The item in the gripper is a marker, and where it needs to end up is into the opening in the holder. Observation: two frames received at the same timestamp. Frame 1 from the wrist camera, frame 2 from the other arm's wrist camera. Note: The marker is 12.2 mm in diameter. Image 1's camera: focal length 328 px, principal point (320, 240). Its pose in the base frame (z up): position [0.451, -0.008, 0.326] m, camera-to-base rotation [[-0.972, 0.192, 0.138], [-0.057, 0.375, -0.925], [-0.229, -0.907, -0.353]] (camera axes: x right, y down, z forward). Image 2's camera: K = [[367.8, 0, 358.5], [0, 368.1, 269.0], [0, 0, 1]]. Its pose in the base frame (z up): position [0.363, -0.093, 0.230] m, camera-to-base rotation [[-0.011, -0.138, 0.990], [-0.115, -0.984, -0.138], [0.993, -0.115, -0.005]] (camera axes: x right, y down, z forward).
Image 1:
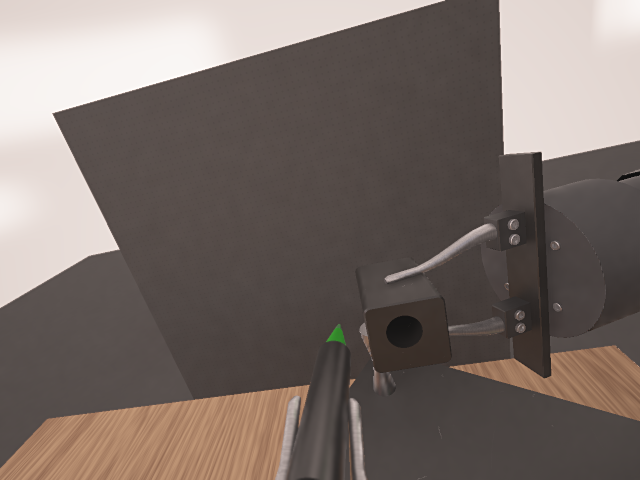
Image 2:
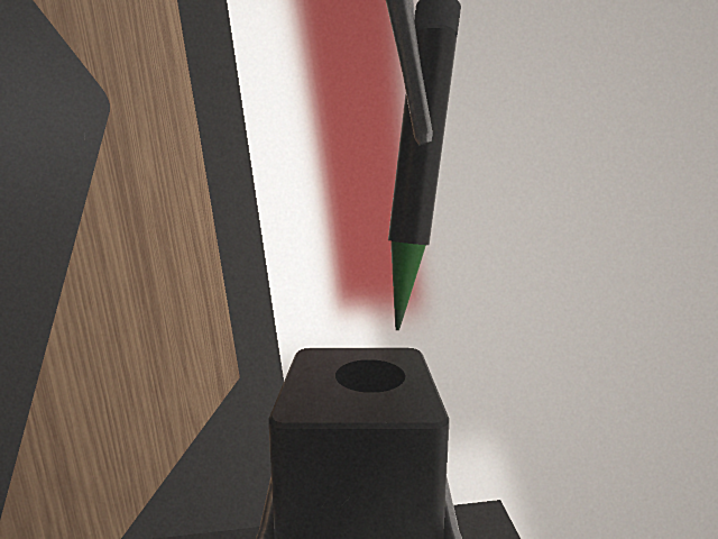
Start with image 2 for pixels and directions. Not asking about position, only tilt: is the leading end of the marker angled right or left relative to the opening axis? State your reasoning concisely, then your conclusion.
Leading end at (397, 330)
50 mm back along its center line: (418, 160)
If it were straight, that would be at (400, 157)
The difference has a component of 18.7 px right
At about 3.59 px/mm, that's 18.7 / 3.59 = 5.2 mm
Its back end leans asin(5.2 / 50) = 6° that way, so its leading end points left
Final answer: left

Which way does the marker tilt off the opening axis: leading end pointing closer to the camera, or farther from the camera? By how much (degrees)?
closer, 4°

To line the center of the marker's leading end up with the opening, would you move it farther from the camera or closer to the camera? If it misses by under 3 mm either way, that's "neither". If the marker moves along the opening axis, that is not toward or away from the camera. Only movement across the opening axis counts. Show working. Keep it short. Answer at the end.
Image 2: leading end at (397, 330), opening at (370, 374)
Image 1: leading end at (339, 325), opening at (404, 331)
Let g be the gap along the axis, d the offset away from image 2's camera, and s the offset to the right in image 2
s ≈ 6.9 mm
In image 2 it looks 13.0 mm out along the axis: 0.89 g + 0.45 d - 0.02 s = 13.0
In image 1 it looks -25.3 mm across the axis (right is positive): -0.96 d + 0.27 s = -25.3
Solving: g = 0.5 mm, d = 28.3 mm
Final answer: closer

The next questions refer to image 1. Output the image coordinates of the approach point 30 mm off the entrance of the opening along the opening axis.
(422, 377)

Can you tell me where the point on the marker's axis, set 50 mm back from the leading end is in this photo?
(327, 397)

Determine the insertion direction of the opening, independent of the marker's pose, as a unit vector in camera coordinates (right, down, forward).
[0.03, -0.26, 0.97]

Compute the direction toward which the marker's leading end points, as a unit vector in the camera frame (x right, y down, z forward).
[0.12, -0.17, 0.98]

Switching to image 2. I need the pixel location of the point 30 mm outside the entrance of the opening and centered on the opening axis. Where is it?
(371, 243)

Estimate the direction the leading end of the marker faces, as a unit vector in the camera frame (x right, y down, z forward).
[-0.11, 0.99, 0.12]

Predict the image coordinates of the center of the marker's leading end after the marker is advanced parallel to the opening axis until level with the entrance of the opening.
(397, 332)

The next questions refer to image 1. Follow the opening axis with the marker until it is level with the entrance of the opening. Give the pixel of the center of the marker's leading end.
(339, 324)
